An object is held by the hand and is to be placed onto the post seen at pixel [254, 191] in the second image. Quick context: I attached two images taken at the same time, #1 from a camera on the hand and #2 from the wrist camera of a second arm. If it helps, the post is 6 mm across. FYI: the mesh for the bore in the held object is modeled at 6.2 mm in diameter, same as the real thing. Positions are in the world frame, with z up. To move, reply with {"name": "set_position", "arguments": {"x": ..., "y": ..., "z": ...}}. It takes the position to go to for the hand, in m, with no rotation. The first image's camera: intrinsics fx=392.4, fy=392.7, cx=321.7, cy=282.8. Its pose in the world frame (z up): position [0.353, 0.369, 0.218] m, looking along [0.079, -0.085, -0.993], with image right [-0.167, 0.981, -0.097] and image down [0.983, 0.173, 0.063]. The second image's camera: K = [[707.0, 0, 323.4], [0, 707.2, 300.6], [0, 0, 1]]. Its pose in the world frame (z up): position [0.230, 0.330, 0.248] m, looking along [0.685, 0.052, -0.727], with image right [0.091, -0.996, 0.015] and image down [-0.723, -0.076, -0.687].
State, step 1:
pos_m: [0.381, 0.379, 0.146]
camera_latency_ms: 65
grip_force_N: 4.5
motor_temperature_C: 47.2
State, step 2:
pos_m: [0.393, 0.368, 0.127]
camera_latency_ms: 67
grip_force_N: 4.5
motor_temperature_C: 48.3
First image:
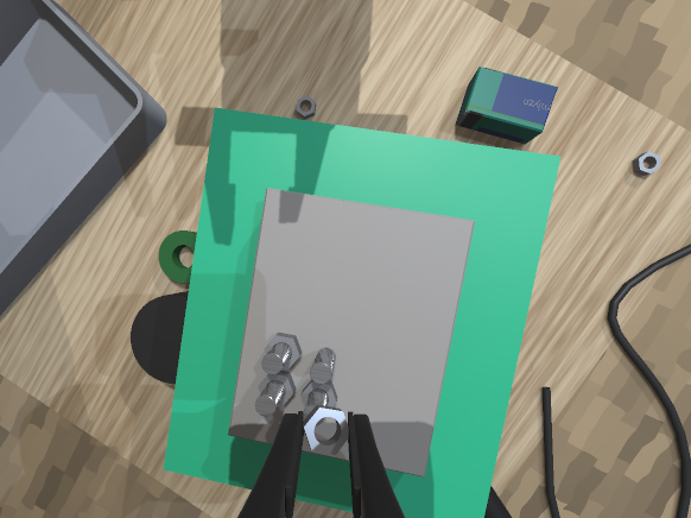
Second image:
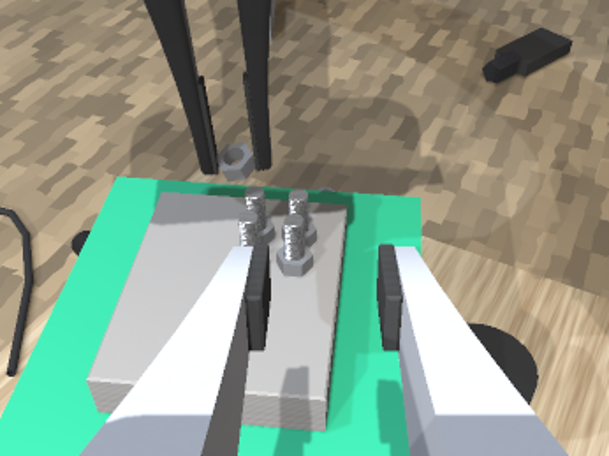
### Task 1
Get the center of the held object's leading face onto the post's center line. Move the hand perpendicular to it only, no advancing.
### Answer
{"name": "set_position", "arguments": {"x": 0.395, "y": 0.365, "z": 0.127}}
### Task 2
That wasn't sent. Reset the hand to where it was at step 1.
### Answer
{"name": "set_position", "arguments": {"x": 0.381, "y": 0.379, "z": 0.146}}
